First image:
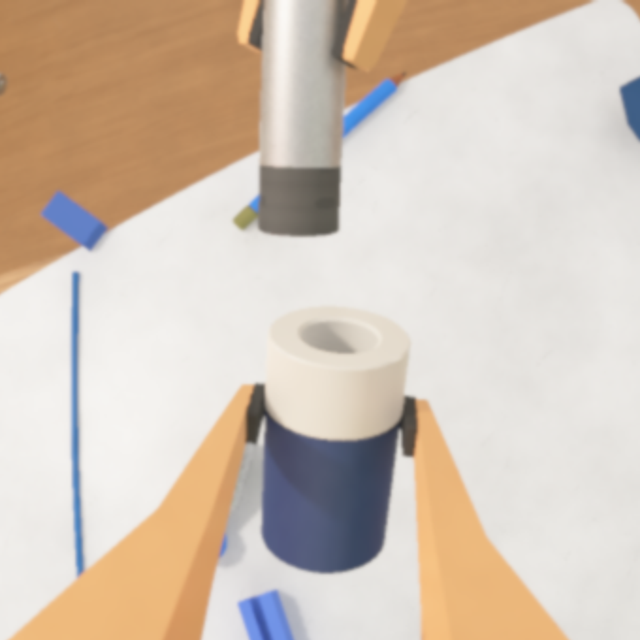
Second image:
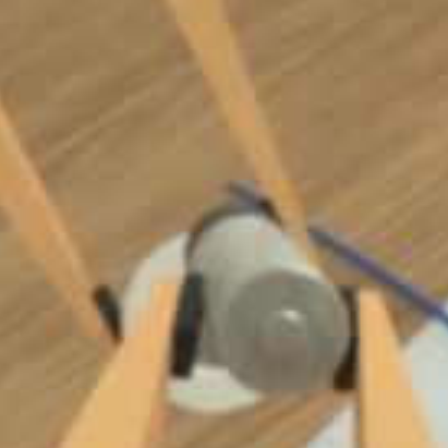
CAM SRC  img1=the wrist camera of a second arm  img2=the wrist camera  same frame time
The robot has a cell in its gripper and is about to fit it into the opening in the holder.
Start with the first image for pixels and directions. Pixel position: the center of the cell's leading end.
(298, 231)
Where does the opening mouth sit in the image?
(339, 334)
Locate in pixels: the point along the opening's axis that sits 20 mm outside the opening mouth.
(348, 237)
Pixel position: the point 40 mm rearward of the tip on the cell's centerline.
(306, 4)
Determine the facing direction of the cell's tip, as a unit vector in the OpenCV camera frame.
[-0.05, 0.93, 0.37]
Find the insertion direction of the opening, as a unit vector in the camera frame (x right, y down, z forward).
[-0.10, 0.84, 0.53]
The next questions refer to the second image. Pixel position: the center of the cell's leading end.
(235, 254)
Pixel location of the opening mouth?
(212, 322)
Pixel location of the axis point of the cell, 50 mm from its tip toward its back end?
(283, 333)
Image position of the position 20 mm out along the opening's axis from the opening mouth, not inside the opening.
(205, 331)
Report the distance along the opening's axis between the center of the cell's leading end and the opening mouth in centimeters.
2.3 cm
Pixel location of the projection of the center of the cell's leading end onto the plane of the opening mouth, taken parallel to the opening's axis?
(240, 251)
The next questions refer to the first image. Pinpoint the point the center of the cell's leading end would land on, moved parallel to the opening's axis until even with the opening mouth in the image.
(291, 347)
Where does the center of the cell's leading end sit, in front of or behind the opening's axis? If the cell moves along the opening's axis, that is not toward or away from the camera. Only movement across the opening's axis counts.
In front
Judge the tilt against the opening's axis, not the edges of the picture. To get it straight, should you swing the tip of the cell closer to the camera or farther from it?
farther
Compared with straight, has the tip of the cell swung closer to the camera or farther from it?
closer
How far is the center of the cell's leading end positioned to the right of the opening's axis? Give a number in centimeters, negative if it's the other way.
-0.9
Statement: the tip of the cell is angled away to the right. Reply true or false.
true
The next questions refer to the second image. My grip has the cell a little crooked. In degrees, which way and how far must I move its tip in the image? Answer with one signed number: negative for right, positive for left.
-8°
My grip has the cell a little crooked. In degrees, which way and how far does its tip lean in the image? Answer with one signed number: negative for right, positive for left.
8°
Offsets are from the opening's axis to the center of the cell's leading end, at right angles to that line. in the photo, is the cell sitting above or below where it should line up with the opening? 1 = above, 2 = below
1
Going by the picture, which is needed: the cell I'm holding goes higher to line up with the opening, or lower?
lower
